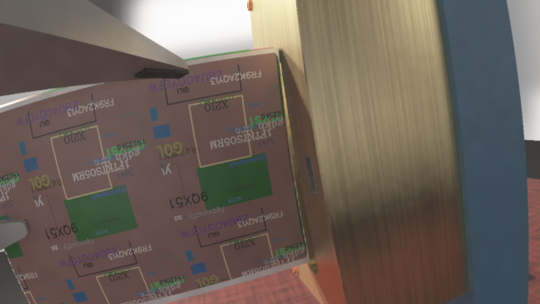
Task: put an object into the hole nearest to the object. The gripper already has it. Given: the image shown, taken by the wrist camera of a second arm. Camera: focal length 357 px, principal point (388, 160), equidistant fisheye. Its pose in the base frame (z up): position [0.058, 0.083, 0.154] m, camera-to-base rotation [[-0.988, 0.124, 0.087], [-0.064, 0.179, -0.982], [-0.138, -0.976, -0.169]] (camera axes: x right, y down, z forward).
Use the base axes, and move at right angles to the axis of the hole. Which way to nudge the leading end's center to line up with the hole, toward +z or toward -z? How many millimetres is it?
3.8 mm -z
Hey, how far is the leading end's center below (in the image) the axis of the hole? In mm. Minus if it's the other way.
-3.8
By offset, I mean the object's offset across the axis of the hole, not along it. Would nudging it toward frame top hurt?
Yes
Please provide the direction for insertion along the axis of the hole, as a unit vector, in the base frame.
[-0.82, -0.57, 0.00]
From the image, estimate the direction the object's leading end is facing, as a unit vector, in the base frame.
[-0.83, -0.56, 0.01]
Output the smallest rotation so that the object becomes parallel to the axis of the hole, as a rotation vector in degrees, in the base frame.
[0, 0, 1]
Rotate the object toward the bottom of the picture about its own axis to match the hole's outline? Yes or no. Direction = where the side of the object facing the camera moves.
no
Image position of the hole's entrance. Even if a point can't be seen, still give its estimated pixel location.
(291, 168)
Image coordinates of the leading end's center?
(288, 159)
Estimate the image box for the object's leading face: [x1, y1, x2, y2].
[272, 47, 307, 256]
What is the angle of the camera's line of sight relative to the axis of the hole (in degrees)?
76
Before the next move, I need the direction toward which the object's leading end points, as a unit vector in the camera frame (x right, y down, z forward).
[0.86, -0.21, 0.47]
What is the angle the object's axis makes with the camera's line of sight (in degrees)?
77
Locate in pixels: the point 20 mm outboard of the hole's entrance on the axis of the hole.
(241, 179)
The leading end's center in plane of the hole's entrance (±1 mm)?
yes
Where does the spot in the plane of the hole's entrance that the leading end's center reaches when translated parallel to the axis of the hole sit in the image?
(289, 158)
